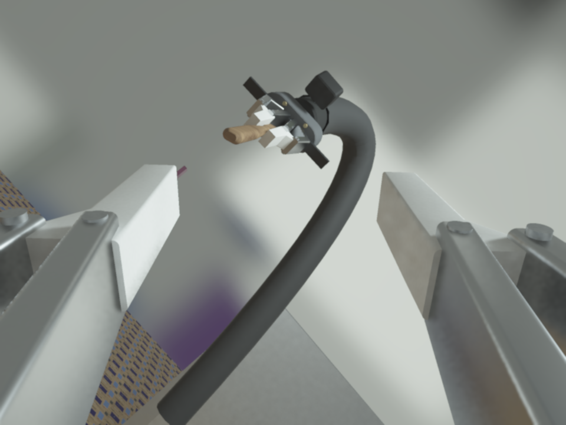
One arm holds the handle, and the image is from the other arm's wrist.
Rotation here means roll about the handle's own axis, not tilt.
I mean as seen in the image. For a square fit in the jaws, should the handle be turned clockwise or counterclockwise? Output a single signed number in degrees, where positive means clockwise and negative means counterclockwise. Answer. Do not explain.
19

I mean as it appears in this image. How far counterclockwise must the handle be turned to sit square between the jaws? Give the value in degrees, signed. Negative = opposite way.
-19

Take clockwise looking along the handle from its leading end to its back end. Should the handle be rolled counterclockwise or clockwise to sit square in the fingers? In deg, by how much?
Clockwise, 19°
